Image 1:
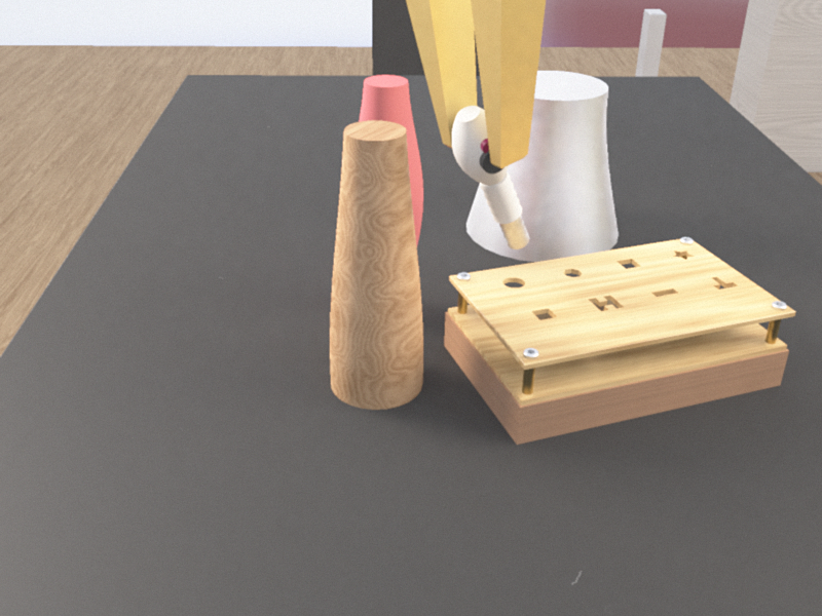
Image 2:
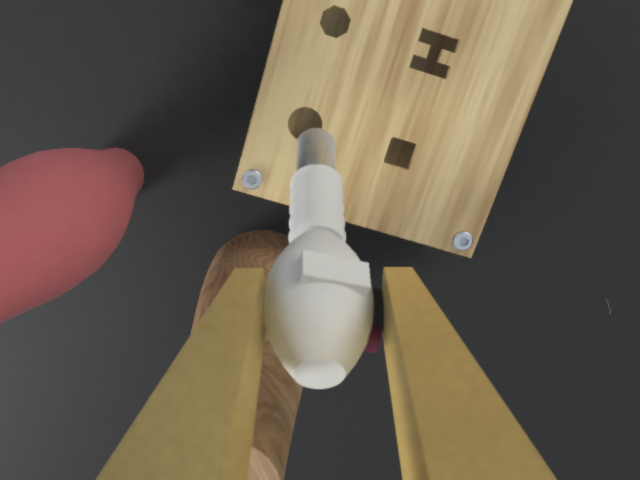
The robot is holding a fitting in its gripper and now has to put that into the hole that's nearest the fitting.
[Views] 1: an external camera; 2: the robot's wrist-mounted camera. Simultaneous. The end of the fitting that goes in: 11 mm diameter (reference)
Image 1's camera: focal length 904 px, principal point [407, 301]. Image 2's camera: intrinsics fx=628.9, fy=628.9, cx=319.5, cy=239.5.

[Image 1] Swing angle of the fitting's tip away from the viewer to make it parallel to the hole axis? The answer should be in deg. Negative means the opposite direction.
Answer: -20
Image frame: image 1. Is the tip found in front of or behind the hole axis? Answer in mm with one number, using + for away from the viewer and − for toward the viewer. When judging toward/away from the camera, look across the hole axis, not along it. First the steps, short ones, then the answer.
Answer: Tip at [518, 241], hole at [513, 282]
Gap along the axis ≈ 24.6 mm
Pushed straight in, it lands at [515, 286]
Its miss has a component of 3.6 px toward the viewer
Scale that way ≈ 0.95 px/mm
Offset = 3.6 / 0.95 = 3.8 mm
So: -3.8
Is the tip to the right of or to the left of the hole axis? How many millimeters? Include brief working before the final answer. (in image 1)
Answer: Tip at [518, 241], hole at [513, 282]
Gap along the axis ≈ 24.6 mm
Pushed straight in, it lands at [515, 286]
Its miss has a component of 1.4 px to the right
Scale that way ≈ 2.04 px/mm
Offset = 1.4 / 2.04 = 0.7 mm
So: right, 0.7 mm
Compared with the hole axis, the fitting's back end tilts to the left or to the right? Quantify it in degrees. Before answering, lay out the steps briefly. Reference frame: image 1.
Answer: Tip at [518, 241]
50 mm back along its center line: [487, 163]
If it were straight, that would be at [526, 141]
The difference has a component of 36.4 px to the left
At about 2.25 px/mm, that's 36.4 / 2.25 = 16.2 mm
Its back end leans asin(16.2 / 50) = 19° that way, so its tip points to the right
So: left, 19°
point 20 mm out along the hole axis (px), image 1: [516, 246]
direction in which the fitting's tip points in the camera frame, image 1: [0.36, 0.65, 0.68]
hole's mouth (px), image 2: [305, 124]
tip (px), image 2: [315, 143]
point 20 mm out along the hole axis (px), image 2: [304, 133]
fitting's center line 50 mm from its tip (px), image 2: [317, 271]
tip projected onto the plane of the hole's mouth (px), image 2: [314, 131]
